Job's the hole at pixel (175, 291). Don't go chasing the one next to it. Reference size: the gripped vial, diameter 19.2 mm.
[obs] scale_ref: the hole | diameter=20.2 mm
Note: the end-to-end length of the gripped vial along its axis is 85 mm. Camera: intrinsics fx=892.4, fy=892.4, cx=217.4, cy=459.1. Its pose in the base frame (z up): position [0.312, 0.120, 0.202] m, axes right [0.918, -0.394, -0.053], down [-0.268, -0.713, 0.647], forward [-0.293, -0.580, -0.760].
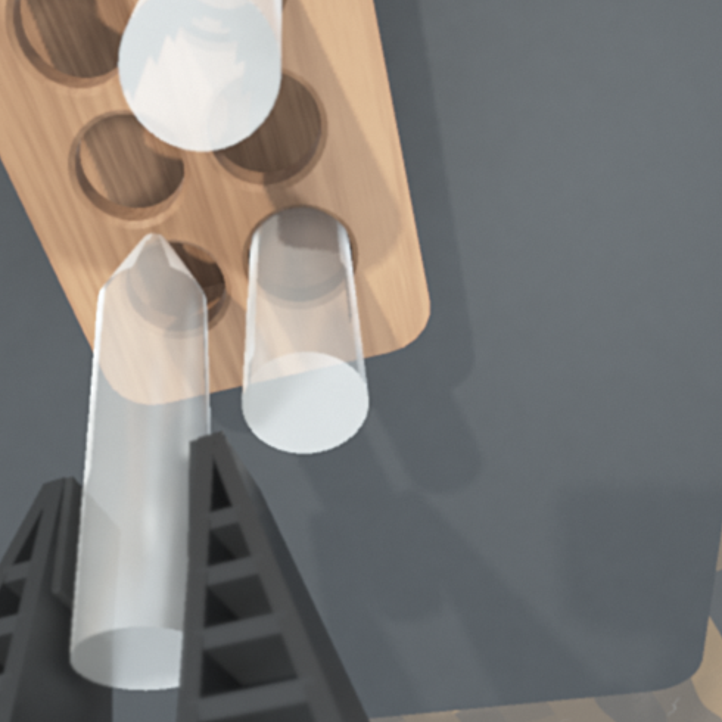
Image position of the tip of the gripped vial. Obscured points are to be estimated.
[154, 243]
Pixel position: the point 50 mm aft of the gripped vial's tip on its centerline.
[149, 450]
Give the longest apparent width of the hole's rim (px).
101 px
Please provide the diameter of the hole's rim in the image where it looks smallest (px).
88 px
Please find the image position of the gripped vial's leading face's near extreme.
[156, 233]
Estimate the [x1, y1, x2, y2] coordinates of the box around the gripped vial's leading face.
[141, 233, 166, 253]
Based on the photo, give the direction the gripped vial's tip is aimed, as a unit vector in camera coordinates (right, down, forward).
[-0.03, -0.79, 0.61]
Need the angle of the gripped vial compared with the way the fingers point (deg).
2.4°
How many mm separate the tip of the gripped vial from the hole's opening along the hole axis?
2.1 mm
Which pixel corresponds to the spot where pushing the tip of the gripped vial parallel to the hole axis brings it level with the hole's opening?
[155, 238]
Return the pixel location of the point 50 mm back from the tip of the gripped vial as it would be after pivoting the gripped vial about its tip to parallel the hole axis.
[117, 400]
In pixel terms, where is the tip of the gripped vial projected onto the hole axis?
[174, 296]
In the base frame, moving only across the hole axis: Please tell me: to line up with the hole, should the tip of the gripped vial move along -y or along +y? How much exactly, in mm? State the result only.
-y, 11.7 mm
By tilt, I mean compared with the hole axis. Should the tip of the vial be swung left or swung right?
It should be swung right.
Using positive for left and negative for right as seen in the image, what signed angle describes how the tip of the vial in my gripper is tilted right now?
7.0°
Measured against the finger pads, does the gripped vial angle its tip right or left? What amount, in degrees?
Right, 0.1°
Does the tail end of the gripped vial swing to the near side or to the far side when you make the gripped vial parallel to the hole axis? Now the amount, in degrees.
Near side, 10.8°
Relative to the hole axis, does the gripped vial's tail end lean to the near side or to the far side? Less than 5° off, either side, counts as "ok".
Far side
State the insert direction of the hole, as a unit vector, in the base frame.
[0.00, 0.00, -1.00]
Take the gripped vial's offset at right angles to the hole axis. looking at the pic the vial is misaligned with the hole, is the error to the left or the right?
to the left
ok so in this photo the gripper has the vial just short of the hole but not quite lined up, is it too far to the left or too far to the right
too far to the left
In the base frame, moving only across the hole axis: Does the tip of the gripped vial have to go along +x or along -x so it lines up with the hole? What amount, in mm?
-x, 1.2 mm
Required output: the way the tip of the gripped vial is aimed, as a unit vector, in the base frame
[0.01, 0.22, -0.97]
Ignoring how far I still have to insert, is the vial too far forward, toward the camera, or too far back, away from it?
It's too far forward.
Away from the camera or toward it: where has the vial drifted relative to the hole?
Toward it
